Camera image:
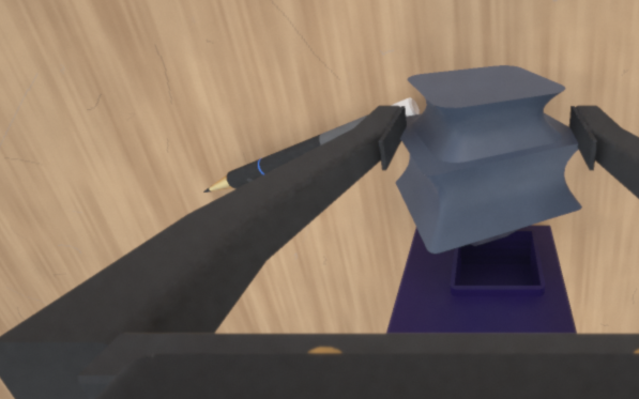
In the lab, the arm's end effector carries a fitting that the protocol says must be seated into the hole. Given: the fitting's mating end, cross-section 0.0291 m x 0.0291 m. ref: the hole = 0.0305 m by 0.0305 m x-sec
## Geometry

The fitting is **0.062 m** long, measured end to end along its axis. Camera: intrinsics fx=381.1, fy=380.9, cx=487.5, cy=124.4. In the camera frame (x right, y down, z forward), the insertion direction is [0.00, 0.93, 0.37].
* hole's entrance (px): (496, 255)
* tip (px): (483, 231)
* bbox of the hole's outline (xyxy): [454, 231, 541, 285]
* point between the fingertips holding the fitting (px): (487, 117)
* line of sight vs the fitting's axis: 53°
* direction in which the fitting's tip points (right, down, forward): [0.00, 0.93, 0.37]
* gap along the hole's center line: 5.6 mm
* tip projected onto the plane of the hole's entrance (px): (483, 242)
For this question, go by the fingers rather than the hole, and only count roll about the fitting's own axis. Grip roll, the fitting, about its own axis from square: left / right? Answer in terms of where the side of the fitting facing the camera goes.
right
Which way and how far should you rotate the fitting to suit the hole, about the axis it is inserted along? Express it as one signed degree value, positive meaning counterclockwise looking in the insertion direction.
-25°
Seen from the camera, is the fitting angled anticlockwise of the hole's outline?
Yes
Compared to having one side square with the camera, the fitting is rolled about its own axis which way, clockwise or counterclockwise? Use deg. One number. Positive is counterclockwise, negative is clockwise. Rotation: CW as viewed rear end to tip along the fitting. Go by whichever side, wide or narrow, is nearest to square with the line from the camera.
24
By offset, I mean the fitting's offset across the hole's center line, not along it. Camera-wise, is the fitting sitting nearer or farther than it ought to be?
farther
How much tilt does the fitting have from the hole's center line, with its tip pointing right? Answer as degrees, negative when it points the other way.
0
